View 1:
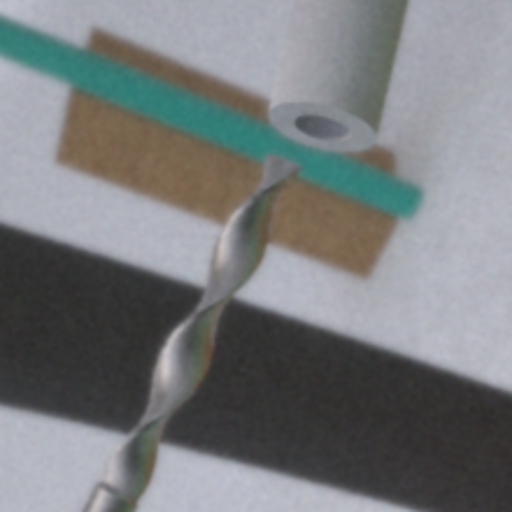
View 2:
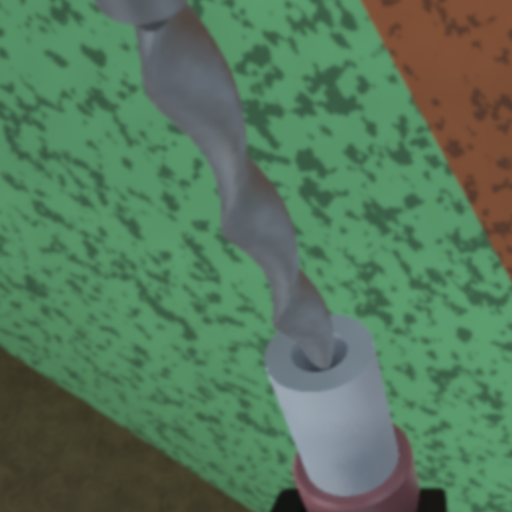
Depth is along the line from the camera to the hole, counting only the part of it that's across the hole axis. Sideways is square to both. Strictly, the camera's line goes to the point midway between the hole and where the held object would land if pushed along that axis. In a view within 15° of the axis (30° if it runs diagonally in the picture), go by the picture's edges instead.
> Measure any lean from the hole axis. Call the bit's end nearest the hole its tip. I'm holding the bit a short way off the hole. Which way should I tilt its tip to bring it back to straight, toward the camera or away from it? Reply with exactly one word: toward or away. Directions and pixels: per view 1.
away
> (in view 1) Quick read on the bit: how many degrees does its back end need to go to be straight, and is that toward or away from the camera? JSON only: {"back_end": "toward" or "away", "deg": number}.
{"back_end": "toward", "deg": 3}
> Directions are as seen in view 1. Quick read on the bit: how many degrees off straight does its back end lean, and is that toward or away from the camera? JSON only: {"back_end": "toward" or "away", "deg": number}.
{"back_end": "away", "deg": 3}
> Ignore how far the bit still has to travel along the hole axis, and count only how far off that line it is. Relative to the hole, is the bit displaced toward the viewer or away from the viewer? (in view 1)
Away from the viewer
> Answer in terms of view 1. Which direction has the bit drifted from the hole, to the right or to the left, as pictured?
It has drifted to the left.
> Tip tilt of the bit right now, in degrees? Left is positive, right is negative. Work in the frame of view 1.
-15°
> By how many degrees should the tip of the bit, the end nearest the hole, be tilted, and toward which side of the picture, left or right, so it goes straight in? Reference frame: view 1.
15° to the left
